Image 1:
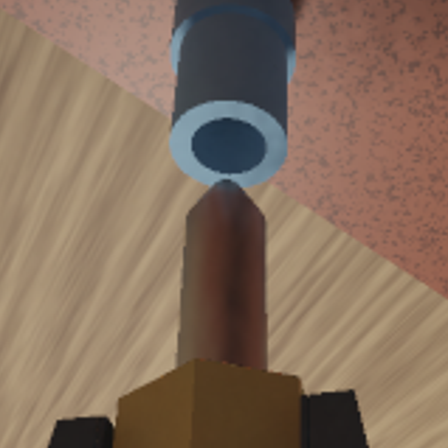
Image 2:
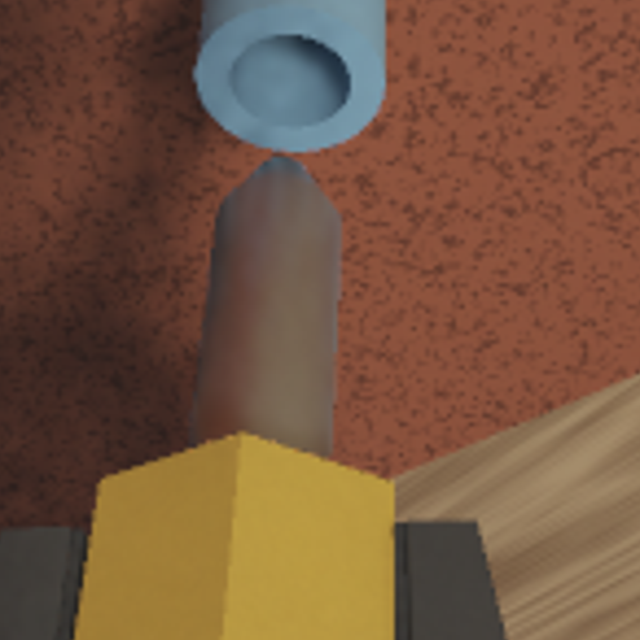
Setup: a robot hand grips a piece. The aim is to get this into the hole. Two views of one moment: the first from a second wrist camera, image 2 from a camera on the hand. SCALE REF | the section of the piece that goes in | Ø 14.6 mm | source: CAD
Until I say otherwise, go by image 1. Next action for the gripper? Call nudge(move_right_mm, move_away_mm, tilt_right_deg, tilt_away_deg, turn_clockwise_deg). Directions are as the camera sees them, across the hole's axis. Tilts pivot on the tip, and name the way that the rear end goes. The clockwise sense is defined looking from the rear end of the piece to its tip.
nudge(0.0, 2.0, -1, 0, 0)
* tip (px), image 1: (226, 189)
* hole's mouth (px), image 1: (229, 147)
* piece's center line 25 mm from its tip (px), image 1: (224, 292)
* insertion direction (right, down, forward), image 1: [-0.03, -0.79, 0.62]
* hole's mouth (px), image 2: (290, 82)
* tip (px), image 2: (283, 172)
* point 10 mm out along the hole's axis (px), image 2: (287, 137)
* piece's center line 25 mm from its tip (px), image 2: (269, 334)
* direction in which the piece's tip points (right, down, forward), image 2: [0.00, -0.79, 0.62]
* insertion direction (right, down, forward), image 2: [-0.02, -0.79, 0.62]
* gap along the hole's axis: 14.1 mm
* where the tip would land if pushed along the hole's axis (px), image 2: (287, 94)
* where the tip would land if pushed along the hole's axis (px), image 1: (229, 139)

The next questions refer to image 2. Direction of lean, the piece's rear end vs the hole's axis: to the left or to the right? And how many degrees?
1° left

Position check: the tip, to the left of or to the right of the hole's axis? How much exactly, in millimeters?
0.3 mm left

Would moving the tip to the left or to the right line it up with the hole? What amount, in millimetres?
0.3 mm right

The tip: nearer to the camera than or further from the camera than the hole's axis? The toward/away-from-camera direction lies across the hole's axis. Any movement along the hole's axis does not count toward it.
further

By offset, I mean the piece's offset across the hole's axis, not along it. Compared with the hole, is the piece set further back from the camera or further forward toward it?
Further back
